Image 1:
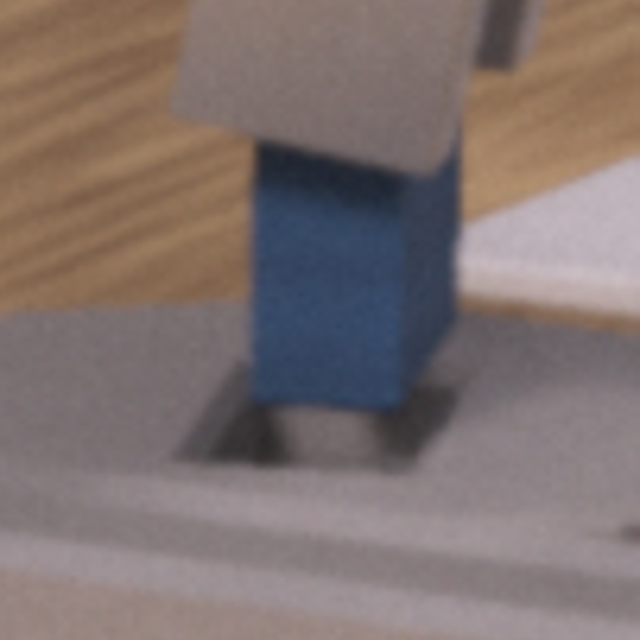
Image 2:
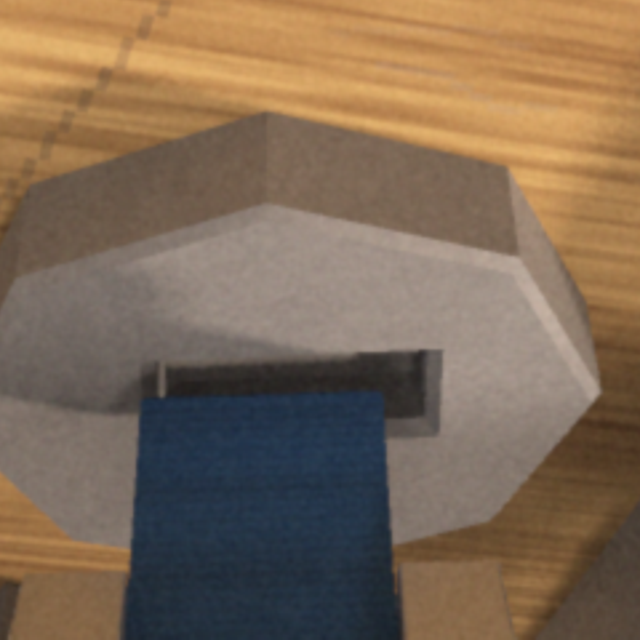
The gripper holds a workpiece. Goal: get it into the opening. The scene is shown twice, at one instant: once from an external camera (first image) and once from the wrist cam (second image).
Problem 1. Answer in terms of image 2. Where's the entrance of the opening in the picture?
(293, 400)
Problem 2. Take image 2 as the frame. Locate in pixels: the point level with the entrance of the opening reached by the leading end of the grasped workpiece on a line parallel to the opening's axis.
(262, 394)
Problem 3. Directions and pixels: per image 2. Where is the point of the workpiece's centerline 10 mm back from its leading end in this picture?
(261, 569)
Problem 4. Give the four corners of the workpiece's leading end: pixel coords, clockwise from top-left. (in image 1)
(324, 326), (446, 332), (389, 413), (261, 406)
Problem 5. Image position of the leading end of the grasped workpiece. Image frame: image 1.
(355, 368)
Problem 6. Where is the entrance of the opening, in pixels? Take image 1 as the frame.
(327, 412)
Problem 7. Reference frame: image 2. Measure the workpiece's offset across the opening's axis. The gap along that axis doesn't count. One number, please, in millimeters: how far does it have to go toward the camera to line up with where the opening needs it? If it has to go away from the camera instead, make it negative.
-0.9 mm
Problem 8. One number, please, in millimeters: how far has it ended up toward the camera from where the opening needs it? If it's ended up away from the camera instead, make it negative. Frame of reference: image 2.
+0.9 mm
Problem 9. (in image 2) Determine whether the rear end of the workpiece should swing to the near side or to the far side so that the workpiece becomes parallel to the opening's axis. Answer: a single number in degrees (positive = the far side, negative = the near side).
0
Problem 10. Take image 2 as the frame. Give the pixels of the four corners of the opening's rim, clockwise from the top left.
(153, 369), (429, 357), (426, 430), (162, 442)
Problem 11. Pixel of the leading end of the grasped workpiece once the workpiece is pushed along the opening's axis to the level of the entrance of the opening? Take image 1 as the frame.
(355, 402)
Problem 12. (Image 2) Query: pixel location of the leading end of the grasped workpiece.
(262, 416)
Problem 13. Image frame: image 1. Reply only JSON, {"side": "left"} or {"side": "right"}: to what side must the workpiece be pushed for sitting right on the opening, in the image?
{"side": "left"}
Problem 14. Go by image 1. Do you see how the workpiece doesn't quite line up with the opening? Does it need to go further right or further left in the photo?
It needs to go further left.
